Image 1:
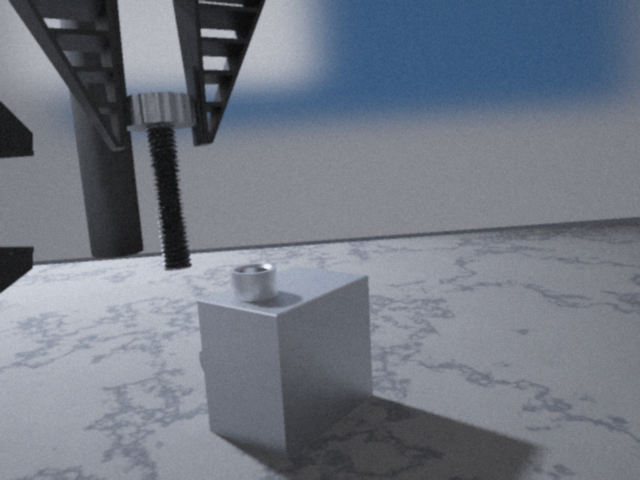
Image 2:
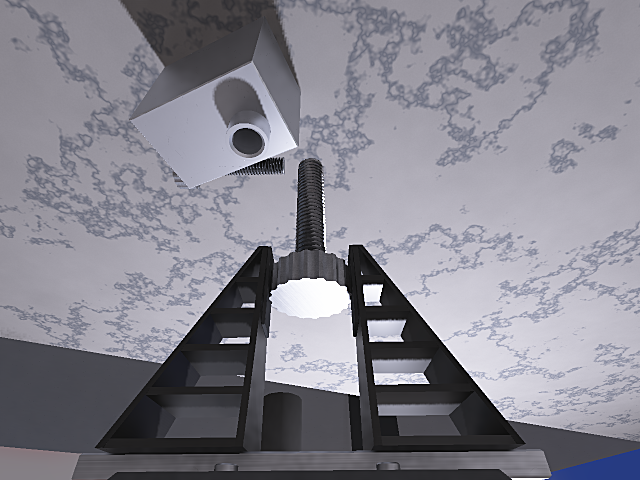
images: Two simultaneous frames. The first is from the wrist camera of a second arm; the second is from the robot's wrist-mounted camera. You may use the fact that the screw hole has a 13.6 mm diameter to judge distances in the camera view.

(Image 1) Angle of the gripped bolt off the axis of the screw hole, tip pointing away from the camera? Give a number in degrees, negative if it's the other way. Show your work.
If it were straight, the gripped bolt would be seen about 78° from end-on
It's seen about 83° from end-on
Its rear end leans 83 - 78 = 5° farther from the camera, so its tip points closer to the camera
Answer: -5
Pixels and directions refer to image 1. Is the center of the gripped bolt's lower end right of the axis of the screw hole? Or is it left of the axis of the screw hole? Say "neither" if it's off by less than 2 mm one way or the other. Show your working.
Tip at [178, 268], screw hole at [253, 268]
Gap along the axis ≈ 2.6 mm
Pushed straight in, it lands at [178, 274]
Its miss has a component of 74.6 px left
Scale that way ≈ 2.44 px/mm
Offset = 74.6 / 2.44 = 30.6 mm
Answer: Left
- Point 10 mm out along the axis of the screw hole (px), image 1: [251, 245]
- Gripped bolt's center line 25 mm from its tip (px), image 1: [170, 208]
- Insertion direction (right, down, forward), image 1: [0.05, 0.98, 0.18]
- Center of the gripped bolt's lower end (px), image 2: [310, 167]
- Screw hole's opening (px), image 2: [247, 143]
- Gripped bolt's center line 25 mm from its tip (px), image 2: [310, 206]
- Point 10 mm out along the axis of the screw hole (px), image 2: [244, 155]
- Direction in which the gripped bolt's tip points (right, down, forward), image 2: [0.00, -0.78, 0.63]
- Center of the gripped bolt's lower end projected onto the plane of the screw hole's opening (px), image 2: [310, 164]
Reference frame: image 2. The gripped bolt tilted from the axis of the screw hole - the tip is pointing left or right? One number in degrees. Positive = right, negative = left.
-1
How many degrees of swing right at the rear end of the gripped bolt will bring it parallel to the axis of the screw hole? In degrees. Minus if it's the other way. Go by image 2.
-1
